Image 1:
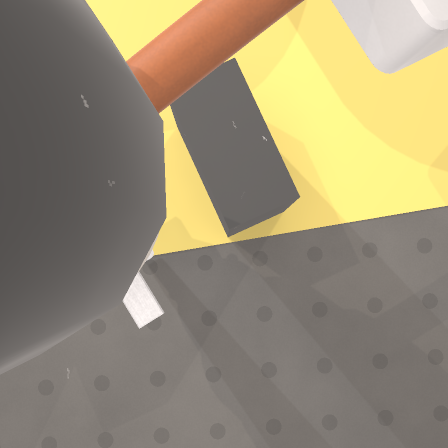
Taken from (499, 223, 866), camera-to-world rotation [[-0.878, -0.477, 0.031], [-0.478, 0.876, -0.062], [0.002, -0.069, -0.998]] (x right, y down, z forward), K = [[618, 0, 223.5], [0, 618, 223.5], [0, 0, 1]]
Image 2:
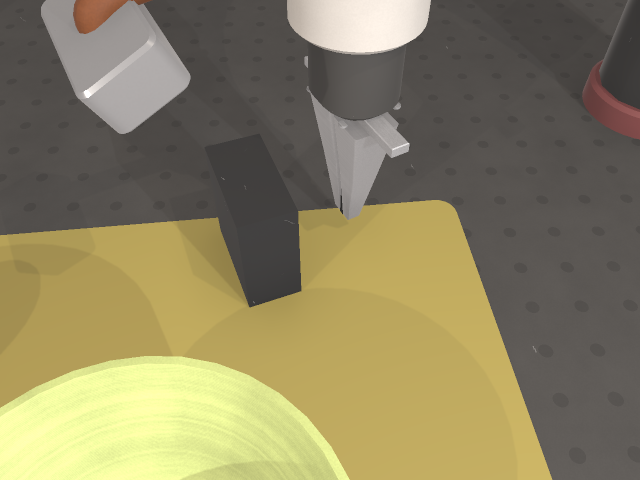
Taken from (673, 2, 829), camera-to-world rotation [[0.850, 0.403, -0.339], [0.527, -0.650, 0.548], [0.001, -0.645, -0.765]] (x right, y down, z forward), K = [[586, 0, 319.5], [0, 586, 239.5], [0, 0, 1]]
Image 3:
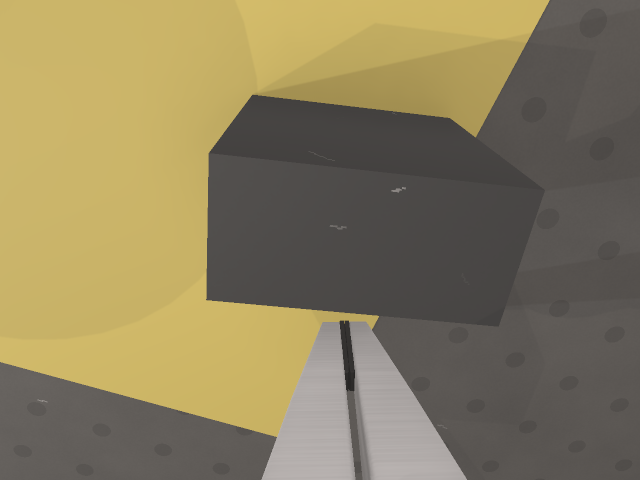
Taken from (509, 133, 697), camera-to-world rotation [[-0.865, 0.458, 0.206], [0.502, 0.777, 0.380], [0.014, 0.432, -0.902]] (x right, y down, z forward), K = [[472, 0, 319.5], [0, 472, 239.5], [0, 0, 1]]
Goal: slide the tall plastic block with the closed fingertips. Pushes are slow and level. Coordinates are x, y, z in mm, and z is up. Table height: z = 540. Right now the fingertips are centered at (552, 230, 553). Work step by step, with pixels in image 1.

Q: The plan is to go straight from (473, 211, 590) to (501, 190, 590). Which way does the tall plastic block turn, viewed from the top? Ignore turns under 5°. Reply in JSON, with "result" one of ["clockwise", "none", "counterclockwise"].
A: Center of mass: (231, 157)
Path: (287, 270) to (254, 200)
The line of the push goes through the center of mass.
That leaves almost no lever to turn it.
Answer: {"result": "none"}
